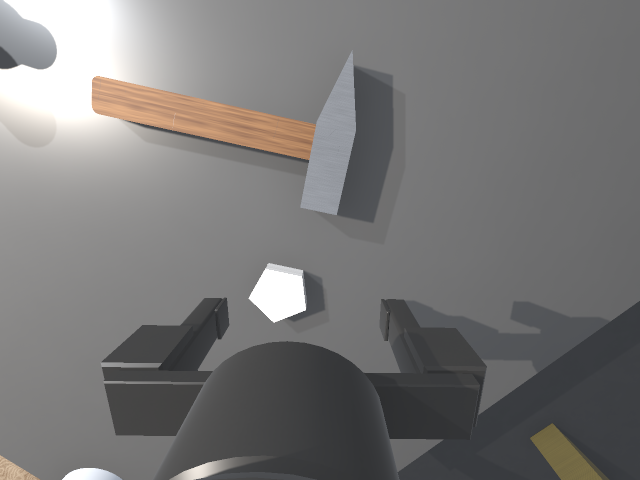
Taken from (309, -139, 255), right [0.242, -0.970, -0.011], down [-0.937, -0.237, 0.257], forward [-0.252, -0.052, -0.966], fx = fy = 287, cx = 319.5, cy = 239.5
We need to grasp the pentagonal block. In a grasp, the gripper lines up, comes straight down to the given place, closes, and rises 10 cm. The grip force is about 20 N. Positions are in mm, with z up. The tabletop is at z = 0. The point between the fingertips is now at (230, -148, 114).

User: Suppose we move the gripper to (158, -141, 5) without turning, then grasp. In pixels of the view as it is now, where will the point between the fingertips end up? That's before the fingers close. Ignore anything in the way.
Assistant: (287, 319)

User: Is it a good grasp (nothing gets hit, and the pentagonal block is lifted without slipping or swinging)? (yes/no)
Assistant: no
